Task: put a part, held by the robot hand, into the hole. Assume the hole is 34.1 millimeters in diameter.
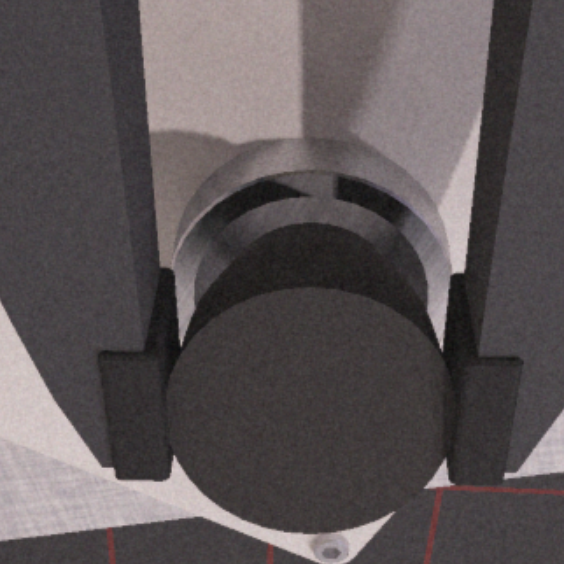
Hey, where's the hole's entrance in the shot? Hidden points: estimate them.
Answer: (311, 301)
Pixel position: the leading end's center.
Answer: (311, 307)
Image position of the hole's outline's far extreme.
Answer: (310, 391)
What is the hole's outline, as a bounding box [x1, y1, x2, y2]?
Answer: [194, 197, 428, 391]
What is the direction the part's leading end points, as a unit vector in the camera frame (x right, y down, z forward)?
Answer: [-0.01, -0.55, 0.84]
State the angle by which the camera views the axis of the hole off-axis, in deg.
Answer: 35
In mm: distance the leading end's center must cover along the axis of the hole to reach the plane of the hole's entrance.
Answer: 2 mm
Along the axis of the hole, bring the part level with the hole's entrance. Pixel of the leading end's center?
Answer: (311, 299)
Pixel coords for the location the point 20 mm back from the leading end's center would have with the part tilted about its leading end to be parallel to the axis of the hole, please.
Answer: (309, 395)
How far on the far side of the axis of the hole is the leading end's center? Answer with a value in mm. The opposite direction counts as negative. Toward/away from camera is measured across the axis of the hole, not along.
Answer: 0
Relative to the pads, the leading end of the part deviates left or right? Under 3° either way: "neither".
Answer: neither
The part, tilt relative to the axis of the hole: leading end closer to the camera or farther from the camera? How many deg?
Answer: 8° farther
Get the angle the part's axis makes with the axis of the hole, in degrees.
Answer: 8
